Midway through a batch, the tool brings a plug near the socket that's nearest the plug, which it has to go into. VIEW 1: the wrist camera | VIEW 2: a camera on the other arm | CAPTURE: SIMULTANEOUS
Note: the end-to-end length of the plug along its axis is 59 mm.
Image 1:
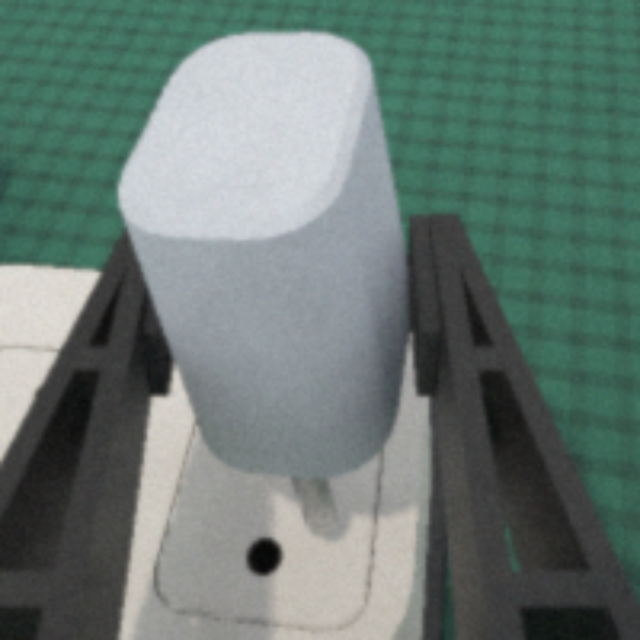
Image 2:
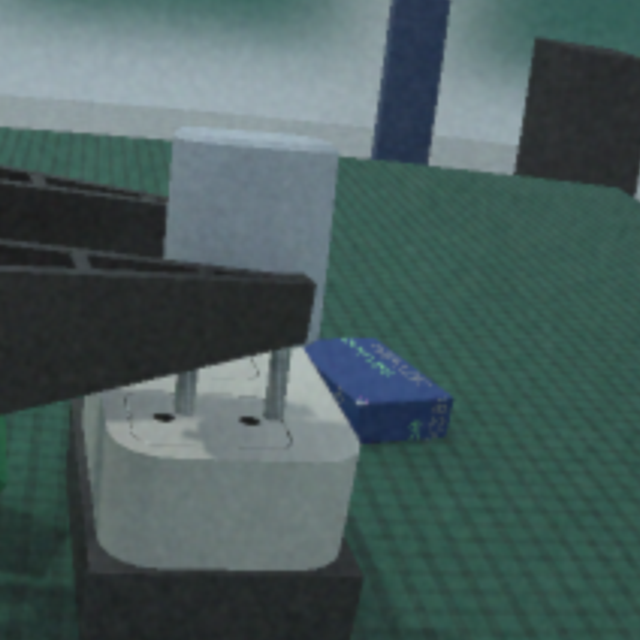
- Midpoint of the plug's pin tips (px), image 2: (228, 416)
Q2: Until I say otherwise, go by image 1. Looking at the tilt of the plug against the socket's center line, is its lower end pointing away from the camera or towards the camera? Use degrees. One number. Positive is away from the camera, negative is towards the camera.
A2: -1
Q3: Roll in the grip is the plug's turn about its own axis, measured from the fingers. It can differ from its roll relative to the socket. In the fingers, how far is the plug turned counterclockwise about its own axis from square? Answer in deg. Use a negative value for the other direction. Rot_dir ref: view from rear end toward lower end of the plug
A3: -12
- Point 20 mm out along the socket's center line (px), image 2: (218, 333)
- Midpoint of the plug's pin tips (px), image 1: (336, 448)
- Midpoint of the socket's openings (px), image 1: (278, 483)
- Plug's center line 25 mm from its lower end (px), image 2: (240, 300)
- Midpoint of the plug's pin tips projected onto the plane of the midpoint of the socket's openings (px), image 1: (338, 469)
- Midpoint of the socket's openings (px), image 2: (207, 419)
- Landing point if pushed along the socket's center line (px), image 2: (225, 435)
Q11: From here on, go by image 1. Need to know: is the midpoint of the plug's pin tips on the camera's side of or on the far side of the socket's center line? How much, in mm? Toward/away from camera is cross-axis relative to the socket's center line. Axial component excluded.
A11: 0 mm
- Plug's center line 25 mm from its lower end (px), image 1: (303, 323)
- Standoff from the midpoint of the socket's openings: 5 mm
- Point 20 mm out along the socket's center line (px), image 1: (264, 387)
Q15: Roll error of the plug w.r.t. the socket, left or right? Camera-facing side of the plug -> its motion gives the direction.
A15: Left
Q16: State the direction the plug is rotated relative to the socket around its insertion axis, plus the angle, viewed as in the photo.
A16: clockwise, 3°
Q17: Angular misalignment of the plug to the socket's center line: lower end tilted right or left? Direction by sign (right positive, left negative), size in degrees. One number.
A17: +6
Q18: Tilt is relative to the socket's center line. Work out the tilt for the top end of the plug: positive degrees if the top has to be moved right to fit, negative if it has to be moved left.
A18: +6°
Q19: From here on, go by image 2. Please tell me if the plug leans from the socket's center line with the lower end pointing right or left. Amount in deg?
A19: 2° right
